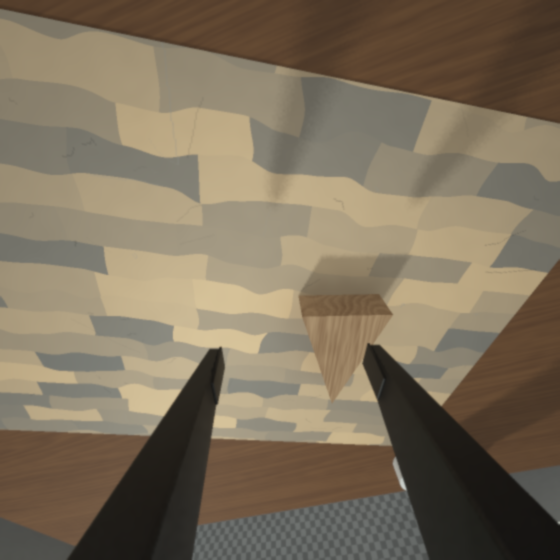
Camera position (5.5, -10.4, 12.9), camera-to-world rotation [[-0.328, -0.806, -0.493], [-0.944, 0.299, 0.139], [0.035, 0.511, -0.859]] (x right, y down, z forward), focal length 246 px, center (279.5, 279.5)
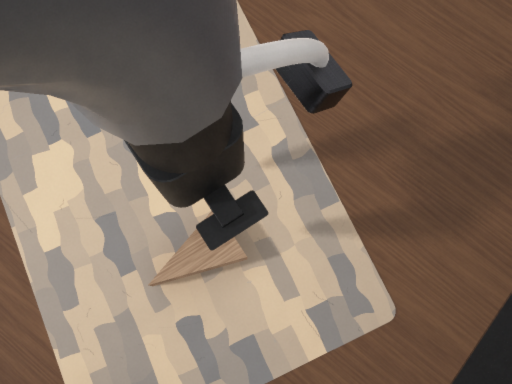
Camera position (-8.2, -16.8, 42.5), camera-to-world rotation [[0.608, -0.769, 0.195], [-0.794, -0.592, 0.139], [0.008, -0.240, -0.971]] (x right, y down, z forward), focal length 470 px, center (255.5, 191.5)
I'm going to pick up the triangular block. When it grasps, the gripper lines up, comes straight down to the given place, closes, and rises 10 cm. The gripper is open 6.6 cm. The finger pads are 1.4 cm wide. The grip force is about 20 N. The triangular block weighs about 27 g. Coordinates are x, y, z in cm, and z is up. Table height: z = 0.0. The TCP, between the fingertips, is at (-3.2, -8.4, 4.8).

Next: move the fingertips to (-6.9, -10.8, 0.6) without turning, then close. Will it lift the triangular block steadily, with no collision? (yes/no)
yes

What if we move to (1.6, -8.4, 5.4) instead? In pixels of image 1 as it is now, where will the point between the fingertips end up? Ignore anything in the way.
(254, 276)

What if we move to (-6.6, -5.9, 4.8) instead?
(270, 406)

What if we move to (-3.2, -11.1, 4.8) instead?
(352, 339)

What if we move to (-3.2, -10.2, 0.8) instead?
(318, 294)
